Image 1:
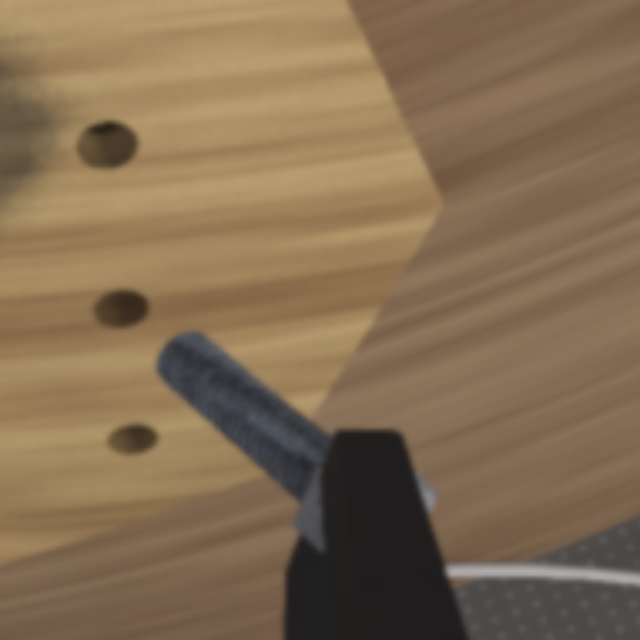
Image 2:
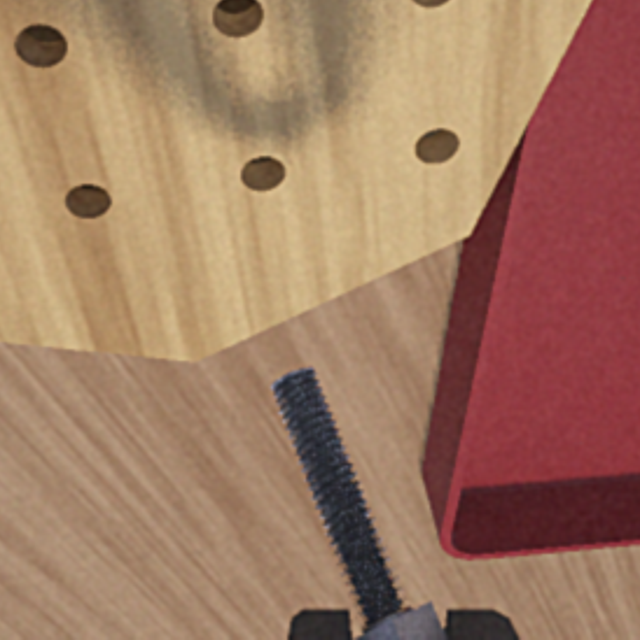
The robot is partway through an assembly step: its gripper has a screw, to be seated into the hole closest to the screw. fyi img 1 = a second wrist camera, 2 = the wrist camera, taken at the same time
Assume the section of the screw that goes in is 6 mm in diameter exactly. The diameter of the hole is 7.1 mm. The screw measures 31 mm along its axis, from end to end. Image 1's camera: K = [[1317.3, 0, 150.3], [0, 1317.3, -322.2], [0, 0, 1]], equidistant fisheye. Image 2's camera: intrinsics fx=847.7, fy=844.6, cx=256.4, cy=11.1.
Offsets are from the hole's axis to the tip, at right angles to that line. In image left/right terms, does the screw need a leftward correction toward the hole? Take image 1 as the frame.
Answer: Yes
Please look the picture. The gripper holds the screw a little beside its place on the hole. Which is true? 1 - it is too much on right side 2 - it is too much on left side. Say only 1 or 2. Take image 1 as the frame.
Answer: 1
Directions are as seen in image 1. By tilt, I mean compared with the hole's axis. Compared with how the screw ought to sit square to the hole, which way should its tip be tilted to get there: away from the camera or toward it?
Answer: Toward it
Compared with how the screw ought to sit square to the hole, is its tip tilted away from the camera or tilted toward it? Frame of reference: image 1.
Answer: Away from the camera
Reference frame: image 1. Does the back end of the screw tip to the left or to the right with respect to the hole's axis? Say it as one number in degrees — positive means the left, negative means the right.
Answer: -24
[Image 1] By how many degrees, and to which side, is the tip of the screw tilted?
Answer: 24° to the left
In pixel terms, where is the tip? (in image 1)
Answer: (182, 356)
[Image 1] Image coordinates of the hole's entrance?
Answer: (107, 145)
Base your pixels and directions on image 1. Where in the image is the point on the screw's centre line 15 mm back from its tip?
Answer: (272, 433)
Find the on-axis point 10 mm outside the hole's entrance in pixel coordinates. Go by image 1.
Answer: (116, 203)
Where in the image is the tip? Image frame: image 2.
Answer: (292, 376)
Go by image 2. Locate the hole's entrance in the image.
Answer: (263, 174)
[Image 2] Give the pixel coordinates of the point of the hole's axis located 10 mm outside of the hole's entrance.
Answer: (270, 220)
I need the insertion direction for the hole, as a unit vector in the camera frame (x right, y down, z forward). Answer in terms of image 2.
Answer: [-0.09, -0.49, 0.86]
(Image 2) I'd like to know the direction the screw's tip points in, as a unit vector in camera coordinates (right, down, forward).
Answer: [-0.36, -0.73, 0.58]
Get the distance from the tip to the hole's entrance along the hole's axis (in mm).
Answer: 33 mm
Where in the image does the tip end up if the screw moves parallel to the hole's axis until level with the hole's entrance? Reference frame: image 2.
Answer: (264, 192)
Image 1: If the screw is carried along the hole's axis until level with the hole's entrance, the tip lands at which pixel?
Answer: (140, 143)
